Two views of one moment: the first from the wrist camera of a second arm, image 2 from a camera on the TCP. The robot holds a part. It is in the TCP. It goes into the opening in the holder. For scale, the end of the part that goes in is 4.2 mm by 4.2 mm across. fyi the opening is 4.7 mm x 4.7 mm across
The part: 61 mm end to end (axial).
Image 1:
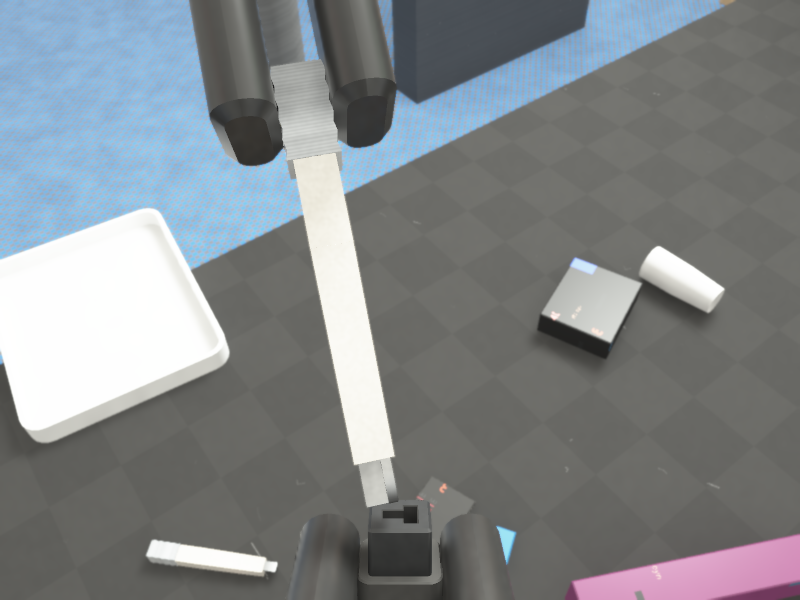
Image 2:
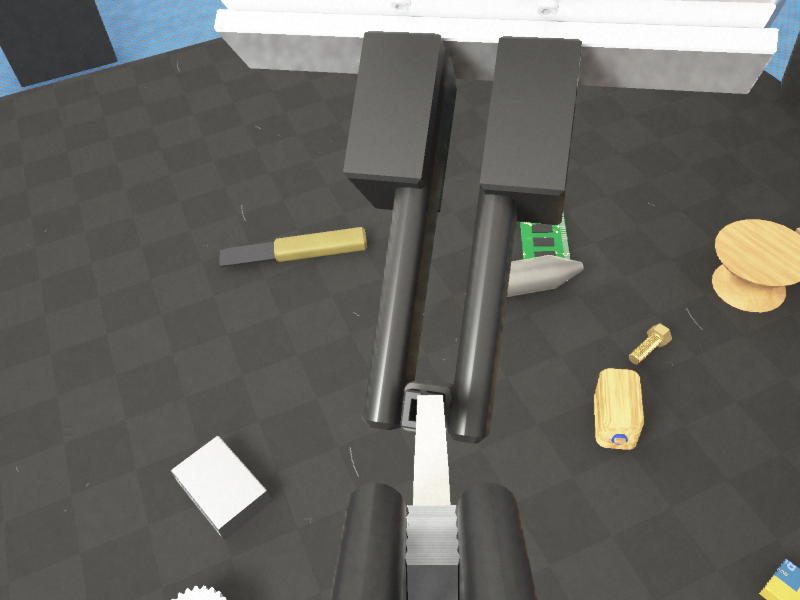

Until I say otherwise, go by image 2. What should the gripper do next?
Tilt the part's tail end 9° left and 22° up in the image, pivoting on its tip. Roll it 6° clockwise, as seen from its tail end. Shift the part 3 mm left and 3 mm down in the image. Then push it straight in.
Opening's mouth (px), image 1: [400, 513]
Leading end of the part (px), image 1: [382, 503]
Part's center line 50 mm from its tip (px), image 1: [311, 145]
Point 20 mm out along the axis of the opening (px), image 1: [400, 373]
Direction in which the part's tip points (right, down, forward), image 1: [0.20, 0.97, -0.15]
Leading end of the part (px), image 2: [430, 397]
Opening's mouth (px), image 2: [420, 411]
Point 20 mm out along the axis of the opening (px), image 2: [402, 418]
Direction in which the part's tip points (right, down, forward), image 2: [0.03, -0.30, 0.95]
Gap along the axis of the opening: 3 mm
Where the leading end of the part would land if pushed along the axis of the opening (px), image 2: [432, 396]
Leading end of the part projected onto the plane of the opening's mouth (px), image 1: [382, 527]

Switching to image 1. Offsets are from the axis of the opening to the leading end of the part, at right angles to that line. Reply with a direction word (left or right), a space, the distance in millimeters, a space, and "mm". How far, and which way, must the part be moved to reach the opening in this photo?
right 2 mm

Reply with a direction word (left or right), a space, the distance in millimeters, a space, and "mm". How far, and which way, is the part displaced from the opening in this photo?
left 2 mm
